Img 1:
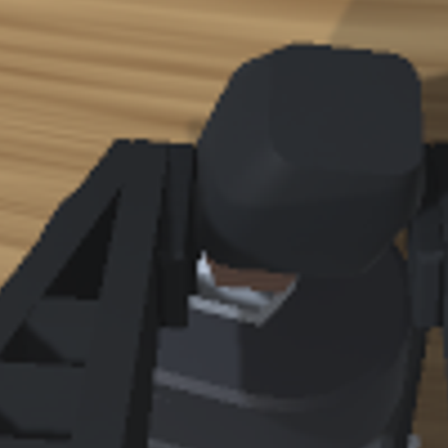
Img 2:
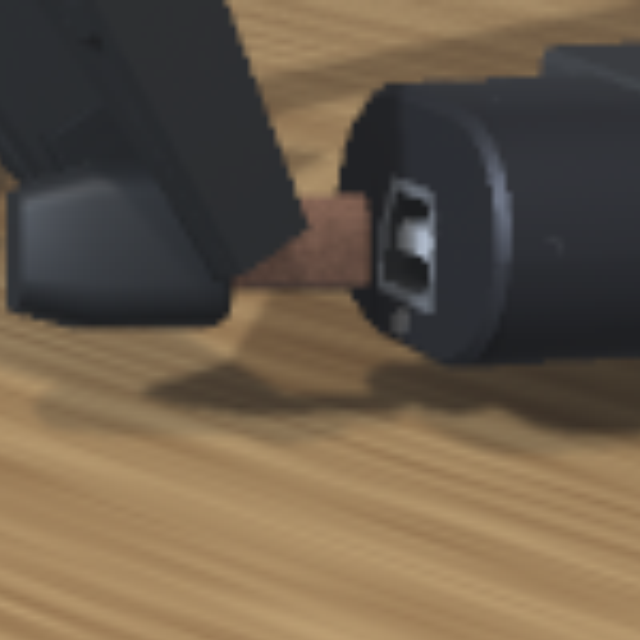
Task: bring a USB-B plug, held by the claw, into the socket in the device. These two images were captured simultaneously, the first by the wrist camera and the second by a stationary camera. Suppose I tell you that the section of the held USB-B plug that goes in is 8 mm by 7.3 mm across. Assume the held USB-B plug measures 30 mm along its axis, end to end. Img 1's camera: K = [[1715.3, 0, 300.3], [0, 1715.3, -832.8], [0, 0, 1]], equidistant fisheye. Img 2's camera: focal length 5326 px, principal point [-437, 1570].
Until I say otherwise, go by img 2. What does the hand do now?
Tilt the USB-B plug's back end 2° down in the image and 14° toward the camera, pivoting on its leading end. Turn it 16° clockwise, as seen from its back end. Move the USB-B plug 1 mm toward the camera. Then push it straight in.
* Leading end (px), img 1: [250, 251]
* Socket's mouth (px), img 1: [236, 265]
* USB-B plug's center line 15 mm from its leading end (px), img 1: [295, 186]
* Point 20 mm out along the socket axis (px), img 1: [228, 163]
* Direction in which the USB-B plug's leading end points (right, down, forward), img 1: [-0.25, 0.82, 0.52]
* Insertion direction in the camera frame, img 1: [0.00, 0.87, 0.49]
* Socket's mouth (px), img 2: [408, 242]
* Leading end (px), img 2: [361, 242]
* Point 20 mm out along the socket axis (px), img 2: [189, 255]
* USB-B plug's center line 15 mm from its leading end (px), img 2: [184, 246]
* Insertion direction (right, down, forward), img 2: [0.96, -0.12, 0.27]
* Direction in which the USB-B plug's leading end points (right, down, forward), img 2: [1.00, -0.03, 0.04]
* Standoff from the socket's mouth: 4 mm
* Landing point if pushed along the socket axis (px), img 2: [402, 240]
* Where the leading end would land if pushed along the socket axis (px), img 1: [251, 268]
